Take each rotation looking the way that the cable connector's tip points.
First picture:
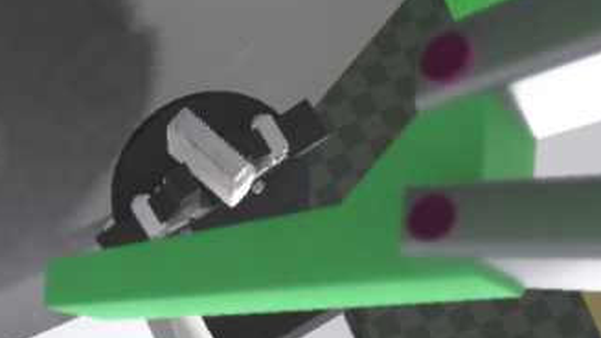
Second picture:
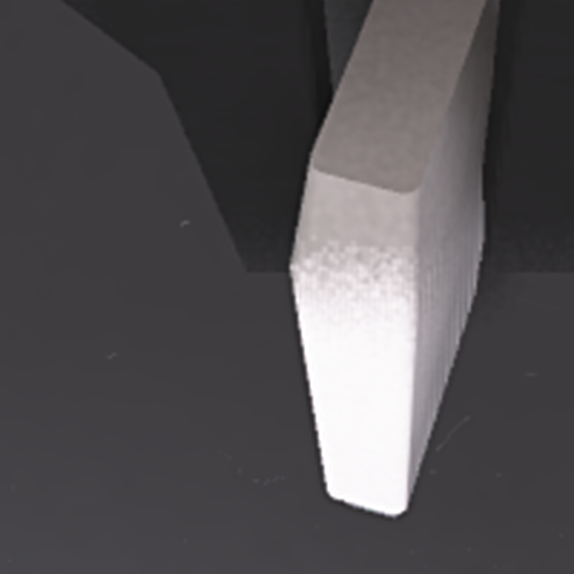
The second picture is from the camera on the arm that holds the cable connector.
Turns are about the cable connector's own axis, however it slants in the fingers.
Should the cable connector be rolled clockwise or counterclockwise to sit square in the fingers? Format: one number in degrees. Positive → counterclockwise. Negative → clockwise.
16
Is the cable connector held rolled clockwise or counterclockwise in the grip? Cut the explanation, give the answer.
Clockwise
